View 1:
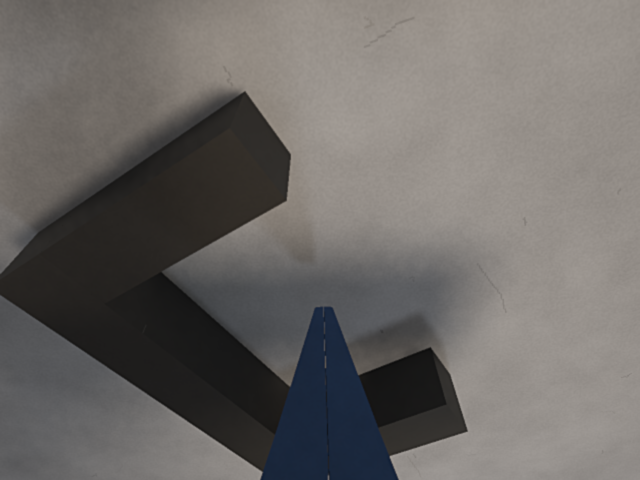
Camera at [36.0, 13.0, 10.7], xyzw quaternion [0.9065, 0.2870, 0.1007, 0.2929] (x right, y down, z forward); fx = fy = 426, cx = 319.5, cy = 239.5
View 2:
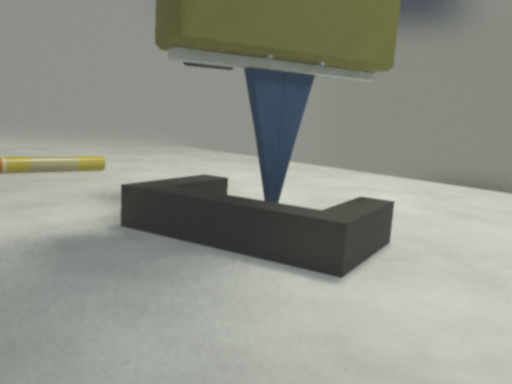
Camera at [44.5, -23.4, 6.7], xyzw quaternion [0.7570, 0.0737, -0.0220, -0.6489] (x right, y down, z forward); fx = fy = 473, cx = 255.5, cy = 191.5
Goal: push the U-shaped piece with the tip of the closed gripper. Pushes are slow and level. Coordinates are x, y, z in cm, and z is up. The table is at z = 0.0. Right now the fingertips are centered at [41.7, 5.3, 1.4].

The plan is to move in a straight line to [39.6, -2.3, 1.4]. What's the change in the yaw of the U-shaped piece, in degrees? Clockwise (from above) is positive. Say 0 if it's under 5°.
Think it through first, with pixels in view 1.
The push goes from [323, 313] to [161, 408].
In view 1, it goes mostly left.
The center of mass is at [245, 352]. Projected to the push's height, it's at [244, 356].
The push's line passes through the center of mass.
Pushing left, through the center of mass, slides it with almost no turn.
Answer: 0

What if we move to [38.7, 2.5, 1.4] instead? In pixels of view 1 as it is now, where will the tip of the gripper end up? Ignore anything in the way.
[195, 327]
